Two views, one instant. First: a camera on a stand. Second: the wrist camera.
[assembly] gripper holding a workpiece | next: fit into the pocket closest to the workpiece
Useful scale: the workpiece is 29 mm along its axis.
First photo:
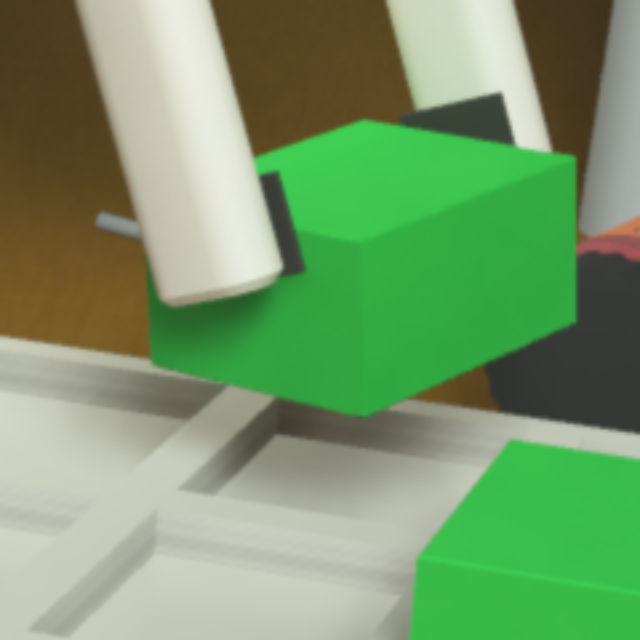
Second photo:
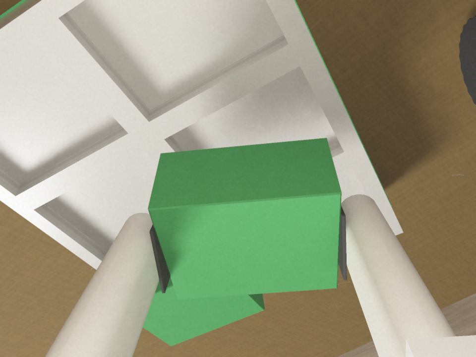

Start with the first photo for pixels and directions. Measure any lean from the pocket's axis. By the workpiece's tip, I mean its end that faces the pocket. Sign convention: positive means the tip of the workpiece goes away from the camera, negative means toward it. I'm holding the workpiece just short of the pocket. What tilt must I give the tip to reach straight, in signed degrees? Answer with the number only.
-2

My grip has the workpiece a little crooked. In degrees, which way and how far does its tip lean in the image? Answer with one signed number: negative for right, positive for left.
-6°

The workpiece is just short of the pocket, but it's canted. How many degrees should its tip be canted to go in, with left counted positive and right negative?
+6°

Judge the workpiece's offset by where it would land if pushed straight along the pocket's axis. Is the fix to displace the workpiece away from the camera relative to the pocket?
Yes

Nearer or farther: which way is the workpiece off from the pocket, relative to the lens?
Nearer

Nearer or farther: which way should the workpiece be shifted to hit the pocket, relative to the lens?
Farther

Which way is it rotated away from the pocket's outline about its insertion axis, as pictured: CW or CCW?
CW

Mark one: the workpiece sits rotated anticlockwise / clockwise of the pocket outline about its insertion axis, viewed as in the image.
clockwise
